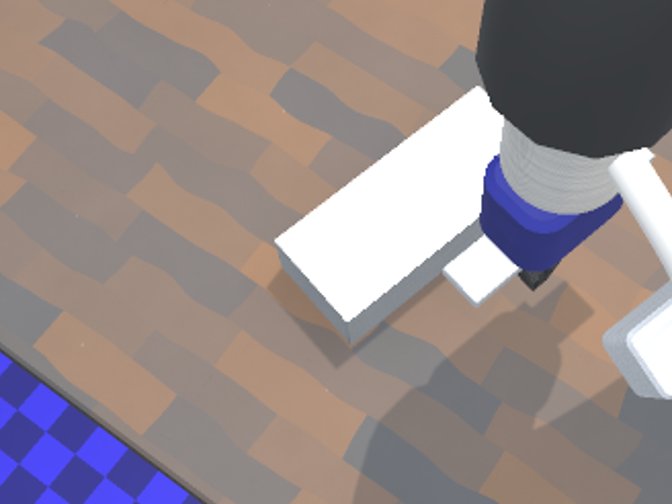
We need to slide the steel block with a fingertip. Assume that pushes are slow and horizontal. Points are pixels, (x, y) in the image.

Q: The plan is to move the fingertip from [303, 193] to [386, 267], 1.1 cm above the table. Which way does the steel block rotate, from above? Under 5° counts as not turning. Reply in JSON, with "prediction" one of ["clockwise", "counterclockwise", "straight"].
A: {"prediction": "counterclockwise"}
